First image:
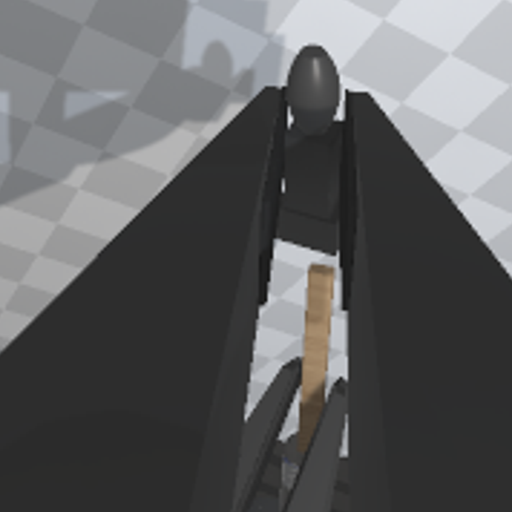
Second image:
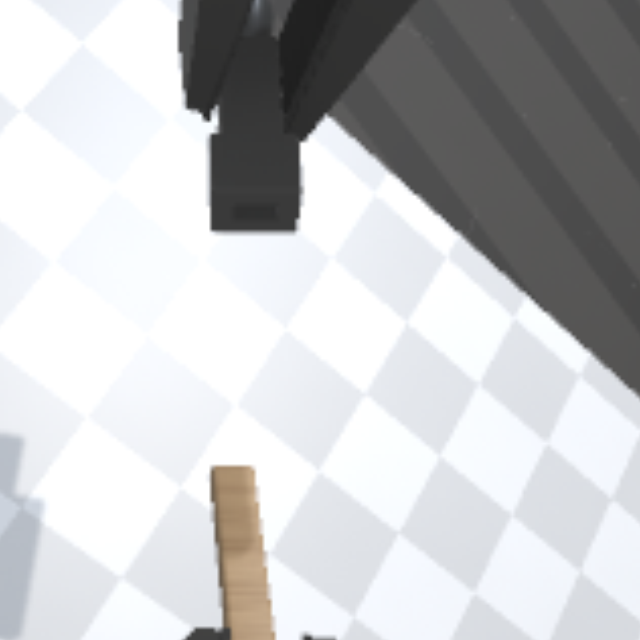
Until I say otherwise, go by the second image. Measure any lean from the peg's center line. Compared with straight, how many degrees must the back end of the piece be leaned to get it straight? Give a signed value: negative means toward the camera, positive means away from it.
+14°
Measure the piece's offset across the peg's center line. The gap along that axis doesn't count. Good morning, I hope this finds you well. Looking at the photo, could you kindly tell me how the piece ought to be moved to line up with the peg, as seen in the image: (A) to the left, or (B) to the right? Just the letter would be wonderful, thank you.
A
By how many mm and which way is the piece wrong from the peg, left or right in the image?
7.8 mm right
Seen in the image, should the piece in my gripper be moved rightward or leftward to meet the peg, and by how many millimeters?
Leftward, 7.8 mm
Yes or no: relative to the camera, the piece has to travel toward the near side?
No
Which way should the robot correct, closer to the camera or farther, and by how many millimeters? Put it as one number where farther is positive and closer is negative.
+21.8 mm
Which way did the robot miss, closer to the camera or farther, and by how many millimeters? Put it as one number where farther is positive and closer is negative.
-21.8 mm
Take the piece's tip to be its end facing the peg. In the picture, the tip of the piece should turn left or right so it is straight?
right
